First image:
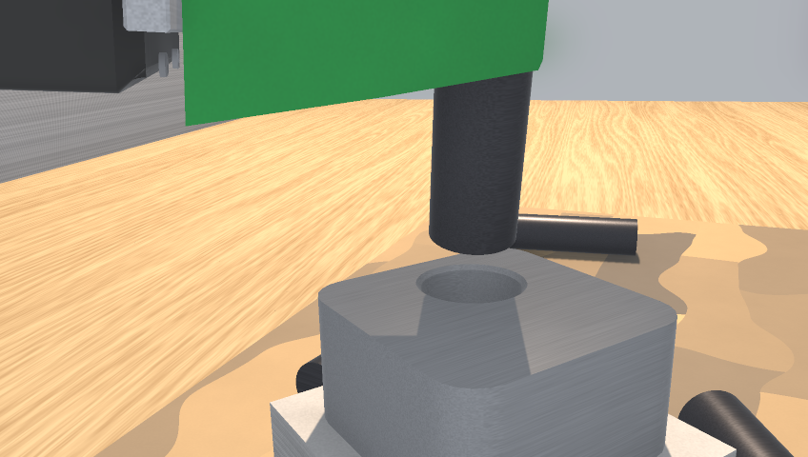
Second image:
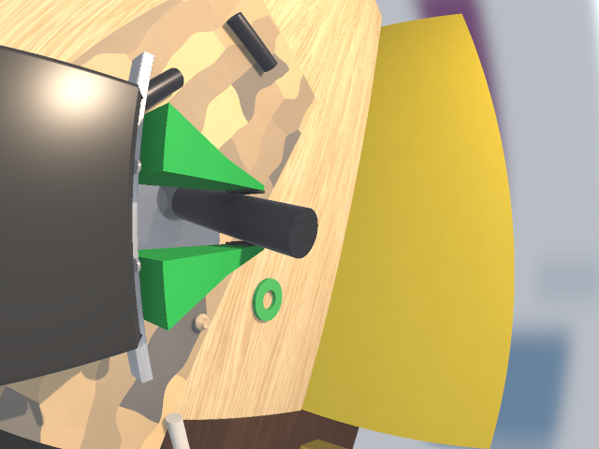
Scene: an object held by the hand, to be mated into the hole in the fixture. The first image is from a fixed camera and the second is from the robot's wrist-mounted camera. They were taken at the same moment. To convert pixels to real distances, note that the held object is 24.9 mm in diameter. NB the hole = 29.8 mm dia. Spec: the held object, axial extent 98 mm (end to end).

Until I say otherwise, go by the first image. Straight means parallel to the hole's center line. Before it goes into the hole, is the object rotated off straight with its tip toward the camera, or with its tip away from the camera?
It's rotated with its tip away from the camera.
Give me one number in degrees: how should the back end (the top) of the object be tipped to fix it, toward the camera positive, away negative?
-11°
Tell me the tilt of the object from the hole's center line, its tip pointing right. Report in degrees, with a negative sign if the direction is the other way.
-3
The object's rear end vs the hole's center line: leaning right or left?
right
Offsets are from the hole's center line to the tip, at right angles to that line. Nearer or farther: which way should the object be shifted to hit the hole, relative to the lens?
Farther
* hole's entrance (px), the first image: [471, 282]
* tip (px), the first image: [472, 233]
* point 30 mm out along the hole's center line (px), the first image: [472, 182]
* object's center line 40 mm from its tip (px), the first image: [481, 97]
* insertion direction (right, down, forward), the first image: [0.02, 0.96, 0.28]
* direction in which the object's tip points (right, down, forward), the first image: [-0.02, 0.89, 0.46]
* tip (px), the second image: [186, 201]
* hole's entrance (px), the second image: [175, 199]
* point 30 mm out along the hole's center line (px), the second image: [200, 197]
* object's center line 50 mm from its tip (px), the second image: [235, 215]
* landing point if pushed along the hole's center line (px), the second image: [174, 202]
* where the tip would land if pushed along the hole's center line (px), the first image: [471, 285]
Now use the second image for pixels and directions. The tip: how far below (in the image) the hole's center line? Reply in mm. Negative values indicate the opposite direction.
2.4
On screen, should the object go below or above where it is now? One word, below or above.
above
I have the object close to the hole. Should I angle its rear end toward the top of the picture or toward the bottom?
Top
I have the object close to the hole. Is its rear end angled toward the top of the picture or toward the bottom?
Bottom
